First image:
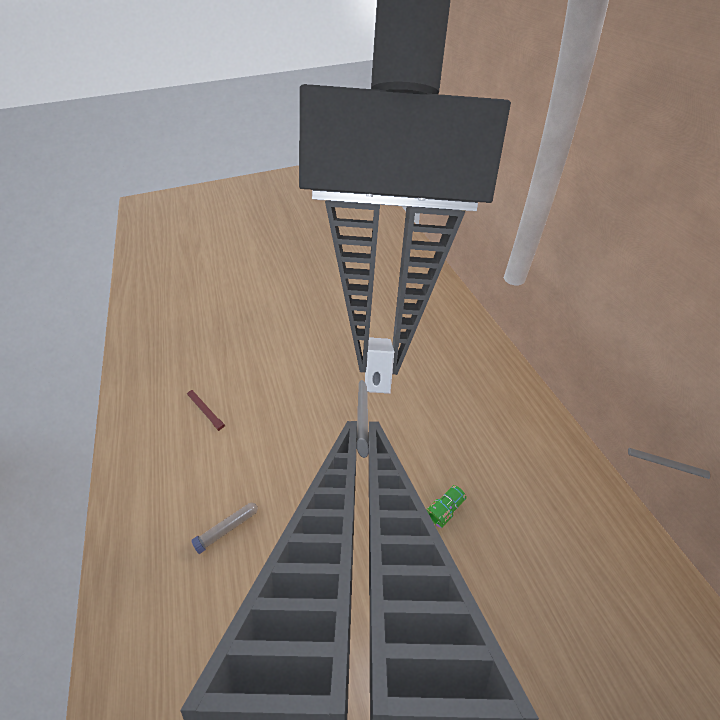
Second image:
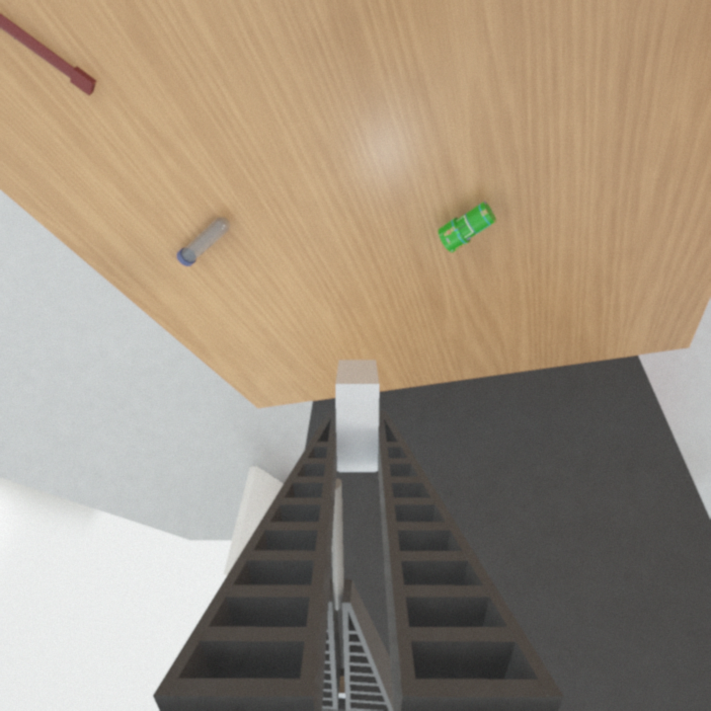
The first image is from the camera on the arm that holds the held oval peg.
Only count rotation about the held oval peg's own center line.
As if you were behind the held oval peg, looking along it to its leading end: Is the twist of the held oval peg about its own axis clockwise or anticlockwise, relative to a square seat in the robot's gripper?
anticlockwise

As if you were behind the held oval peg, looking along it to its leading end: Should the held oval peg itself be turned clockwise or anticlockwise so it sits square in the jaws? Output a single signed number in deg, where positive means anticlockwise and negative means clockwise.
-12

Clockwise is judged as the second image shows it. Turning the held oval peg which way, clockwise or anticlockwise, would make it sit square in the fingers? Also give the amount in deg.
12 degrees anticlockwise

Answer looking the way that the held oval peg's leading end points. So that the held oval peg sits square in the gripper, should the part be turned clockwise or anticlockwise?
clockwise
